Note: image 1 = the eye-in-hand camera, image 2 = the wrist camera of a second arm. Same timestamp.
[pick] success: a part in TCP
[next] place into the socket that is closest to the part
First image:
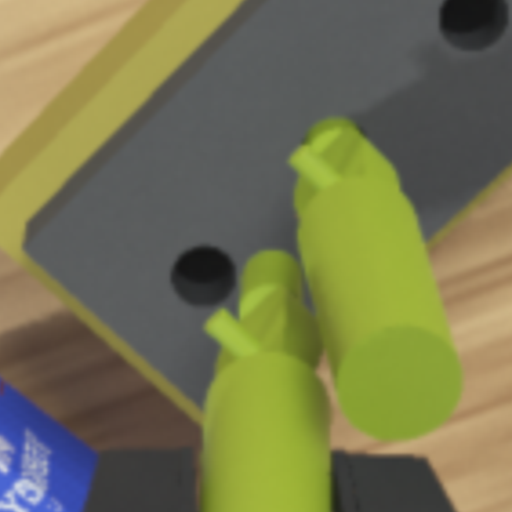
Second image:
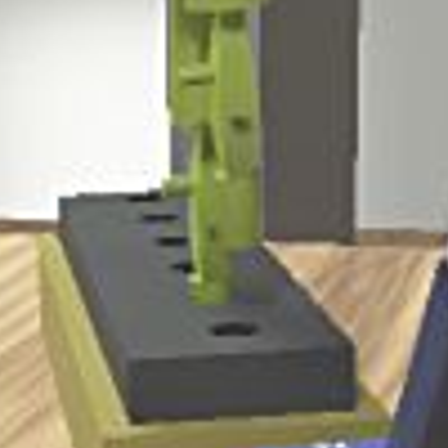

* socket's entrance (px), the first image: (203, 276)
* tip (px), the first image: (272, 277)
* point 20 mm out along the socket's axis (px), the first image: (208, 344)
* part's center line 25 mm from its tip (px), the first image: (269, 368)
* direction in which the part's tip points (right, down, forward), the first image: [0.08, -0.46, 0.88]
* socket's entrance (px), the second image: (234, 329)
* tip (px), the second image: (239, 244)
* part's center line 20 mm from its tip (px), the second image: (233, 110)
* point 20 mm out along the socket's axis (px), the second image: (233, 195)
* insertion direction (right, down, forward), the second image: [0.05, 0.94, 0.34]
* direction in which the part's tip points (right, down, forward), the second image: [0.10, 0.92, 0.38]
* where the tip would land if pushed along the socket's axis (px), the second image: (240, 315)
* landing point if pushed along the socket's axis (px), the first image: (267, 243)
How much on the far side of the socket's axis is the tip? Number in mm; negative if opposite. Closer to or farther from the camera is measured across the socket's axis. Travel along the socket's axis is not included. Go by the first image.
-3.0
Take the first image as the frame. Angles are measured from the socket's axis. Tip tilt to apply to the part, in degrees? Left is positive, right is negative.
+4°
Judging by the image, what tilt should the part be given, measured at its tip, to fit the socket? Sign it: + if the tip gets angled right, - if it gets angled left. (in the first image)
-4°
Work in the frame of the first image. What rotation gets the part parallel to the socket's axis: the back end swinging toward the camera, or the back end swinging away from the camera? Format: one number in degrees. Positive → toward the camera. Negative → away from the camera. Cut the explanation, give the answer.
-1
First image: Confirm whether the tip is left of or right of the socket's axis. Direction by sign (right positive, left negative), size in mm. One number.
7.5
